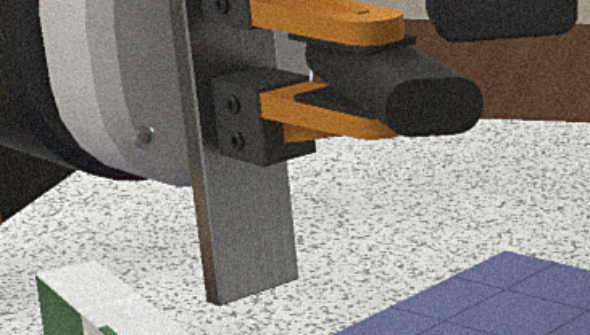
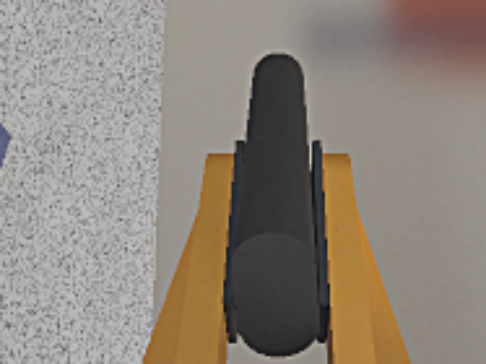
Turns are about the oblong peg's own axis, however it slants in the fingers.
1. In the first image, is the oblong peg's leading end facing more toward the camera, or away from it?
toward

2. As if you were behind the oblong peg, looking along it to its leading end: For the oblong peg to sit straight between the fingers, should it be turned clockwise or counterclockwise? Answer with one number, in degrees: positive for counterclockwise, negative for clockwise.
-4.7

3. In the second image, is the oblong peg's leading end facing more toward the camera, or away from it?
away
